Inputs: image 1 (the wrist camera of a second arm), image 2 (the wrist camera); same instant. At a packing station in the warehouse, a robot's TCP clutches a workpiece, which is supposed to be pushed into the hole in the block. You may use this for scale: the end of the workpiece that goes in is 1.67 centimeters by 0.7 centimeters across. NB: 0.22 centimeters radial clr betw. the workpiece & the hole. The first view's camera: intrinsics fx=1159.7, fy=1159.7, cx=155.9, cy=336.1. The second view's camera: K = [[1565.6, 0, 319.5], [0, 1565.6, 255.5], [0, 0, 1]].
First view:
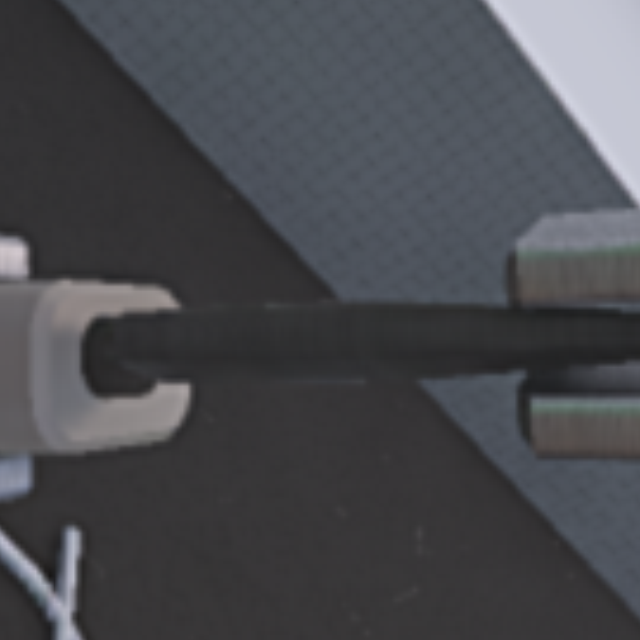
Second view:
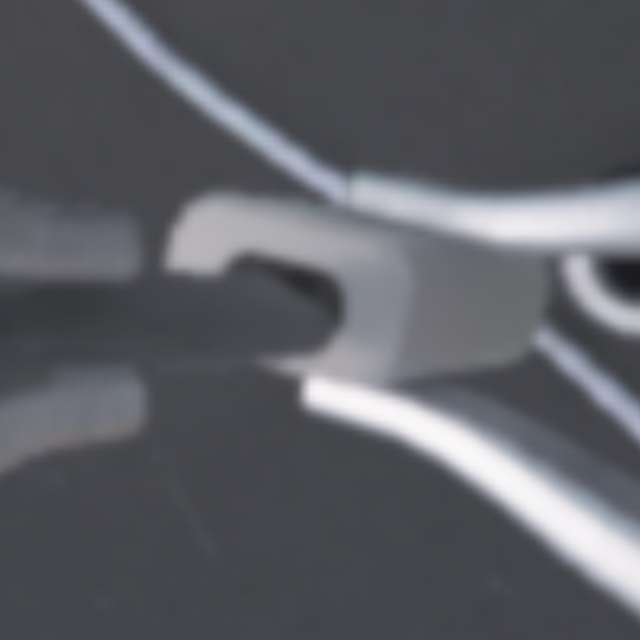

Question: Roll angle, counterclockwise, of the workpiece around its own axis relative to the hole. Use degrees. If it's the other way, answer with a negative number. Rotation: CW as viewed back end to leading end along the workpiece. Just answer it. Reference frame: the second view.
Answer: -16

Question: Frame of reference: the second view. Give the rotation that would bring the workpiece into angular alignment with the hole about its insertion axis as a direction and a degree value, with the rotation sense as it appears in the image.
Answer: anticlockwise 16 deg

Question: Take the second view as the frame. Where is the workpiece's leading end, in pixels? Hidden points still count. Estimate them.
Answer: [296, 312]

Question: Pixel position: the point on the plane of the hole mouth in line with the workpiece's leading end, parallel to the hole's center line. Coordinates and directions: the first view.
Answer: [106, 349]

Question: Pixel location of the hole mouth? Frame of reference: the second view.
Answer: [279, 298]

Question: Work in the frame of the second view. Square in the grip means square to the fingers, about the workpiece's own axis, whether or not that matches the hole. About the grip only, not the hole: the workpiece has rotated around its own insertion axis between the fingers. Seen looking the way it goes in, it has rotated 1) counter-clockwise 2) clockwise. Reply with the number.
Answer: 2

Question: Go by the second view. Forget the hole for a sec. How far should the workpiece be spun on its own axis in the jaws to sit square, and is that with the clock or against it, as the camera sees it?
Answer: 31 degrees against the clock

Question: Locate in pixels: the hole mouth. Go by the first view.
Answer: [123, 356]

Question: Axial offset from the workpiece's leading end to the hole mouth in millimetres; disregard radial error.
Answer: 2.4 mm

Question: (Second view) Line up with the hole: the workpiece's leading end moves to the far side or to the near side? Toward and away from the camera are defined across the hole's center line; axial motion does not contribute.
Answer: far side

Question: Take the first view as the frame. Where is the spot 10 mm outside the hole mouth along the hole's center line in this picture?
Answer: [187, 355]

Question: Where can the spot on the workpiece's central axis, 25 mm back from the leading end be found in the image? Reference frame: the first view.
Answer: [294, 344]

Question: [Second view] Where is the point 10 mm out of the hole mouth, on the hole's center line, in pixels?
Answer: [247, 299]

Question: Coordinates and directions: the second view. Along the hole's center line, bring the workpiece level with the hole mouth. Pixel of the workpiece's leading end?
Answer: [303, 312]

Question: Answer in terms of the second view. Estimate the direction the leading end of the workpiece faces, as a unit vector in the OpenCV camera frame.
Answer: [0.41, 0.01, 0.91]

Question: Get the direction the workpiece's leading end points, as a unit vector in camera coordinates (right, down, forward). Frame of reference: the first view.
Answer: [-0.86, 0.03, 0.51]

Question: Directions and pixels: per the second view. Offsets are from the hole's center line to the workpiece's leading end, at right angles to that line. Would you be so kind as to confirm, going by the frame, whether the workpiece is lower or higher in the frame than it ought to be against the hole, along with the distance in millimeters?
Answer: Lower, 2.1 mm

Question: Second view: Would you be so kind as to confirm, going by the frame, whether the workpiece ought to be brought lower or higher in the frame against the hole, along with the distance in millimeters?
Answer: Higher, 2.1 mm

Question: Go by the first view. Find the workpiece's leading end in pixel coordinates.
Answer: [121, 348]
